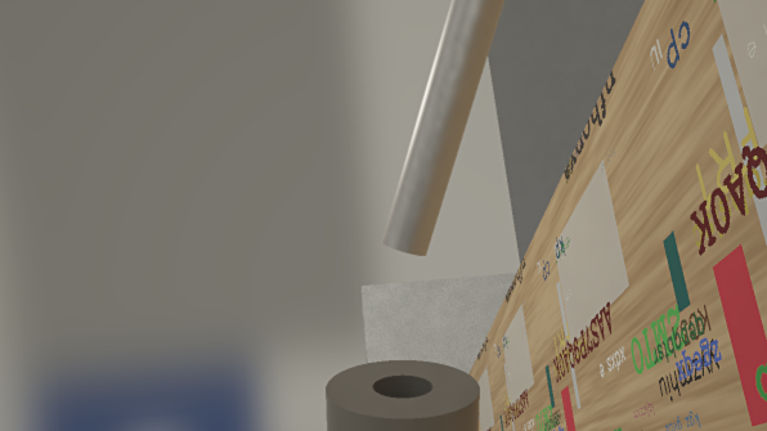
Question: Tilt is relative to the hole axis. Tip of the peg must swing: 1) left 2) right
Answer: 2
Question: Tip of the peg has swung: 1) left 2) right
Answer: 1
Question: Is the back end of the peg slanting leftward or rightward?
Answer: It slants rightward.
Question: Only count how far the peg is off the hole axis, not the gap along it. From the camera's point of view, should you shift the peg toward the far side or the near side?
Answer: The far side
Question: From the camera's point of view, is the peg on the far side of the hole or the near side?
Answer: The near side
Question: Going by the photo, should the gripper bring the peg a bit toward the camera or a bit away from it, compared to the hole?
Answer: A bit away from the camera, 2 mm.
